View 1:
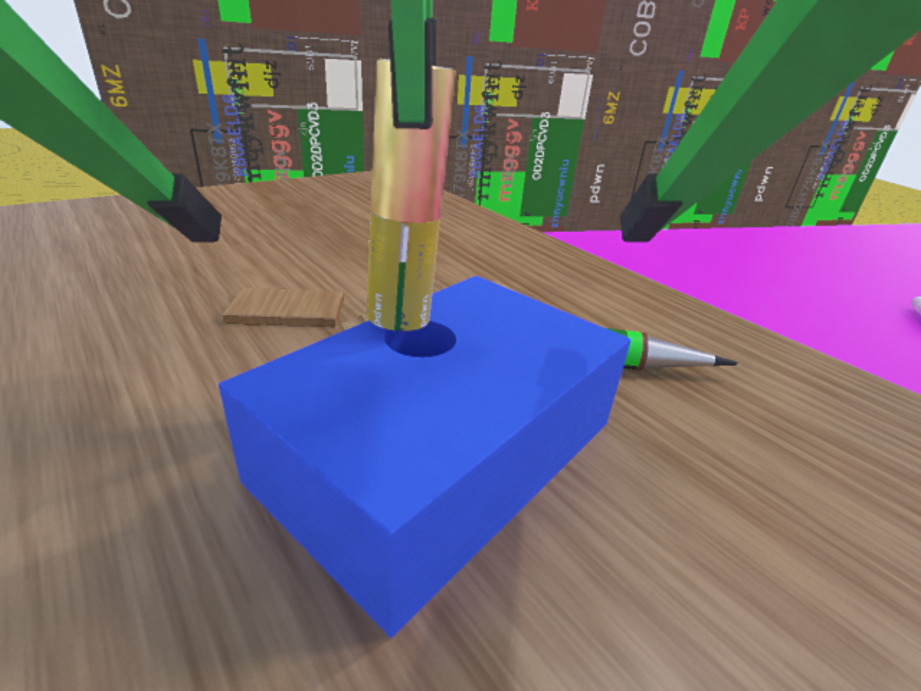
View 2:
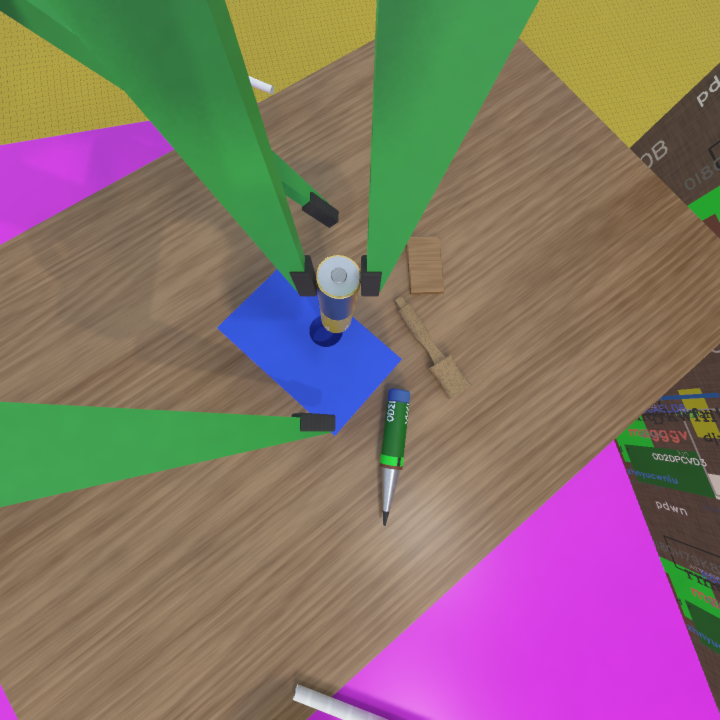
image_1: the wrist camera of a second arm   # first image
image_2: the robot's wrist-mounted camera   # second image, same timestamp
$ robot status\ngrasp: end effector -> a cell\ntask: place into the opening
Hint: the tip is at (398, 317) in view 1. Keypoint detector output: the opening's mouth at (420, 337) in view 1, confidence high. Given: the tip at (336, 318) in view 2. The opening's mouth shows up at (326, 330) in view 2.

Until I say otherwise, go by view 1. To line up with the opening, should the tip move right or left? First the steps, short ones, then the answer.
Tip at (398, 317), opening at (420, 337)
Gap along the axis ≈ 2.7 mm
Pushed straight in, it lands at (398, 325)
Its miss has a component of 22.5 px left
Scale that way ≈ 3.46 px/mm
Offset = 22.5 / 3.46 = 6.5 mm
=> Right
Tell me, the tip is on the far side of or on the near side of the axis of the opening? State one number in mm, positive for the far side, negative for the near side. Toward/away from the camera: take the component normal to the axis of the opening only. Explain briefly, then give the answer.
View 1: tip at (398, 317), opening at (420, 337)
View 2: tip at (336, 318), opening at (326, 330)
Let g be the gap along the axis, d the offset away from view 1's camera, and s the offset to the right in view 1
s ≈ -6.5 mm
In view 1 it looks 5.7 mm out along the axis: 0.86 g + 0.51 d + 0.01 s = 5.7
In view 2 it looks 7.9 mm across the axis (right is positive): 0.98 d - 0.19 s = 7.9
Solving: g = 2.7 mm, d = 6.8 mm
=> 6.8
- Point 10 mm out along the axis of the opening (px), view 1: (421, 306)
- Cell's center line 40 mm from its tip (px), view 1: (408, 175)
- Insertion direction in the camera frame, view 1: [-0.06, 0.85, 0.53]
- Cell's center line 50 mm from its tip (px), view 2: (338, 289)
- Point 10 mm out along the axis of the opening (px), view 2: (324, 325)
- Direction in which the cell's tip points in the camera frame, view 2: [-0.09, 0.12, 0.99]
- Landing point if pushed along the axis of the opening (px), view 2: (336, 319)
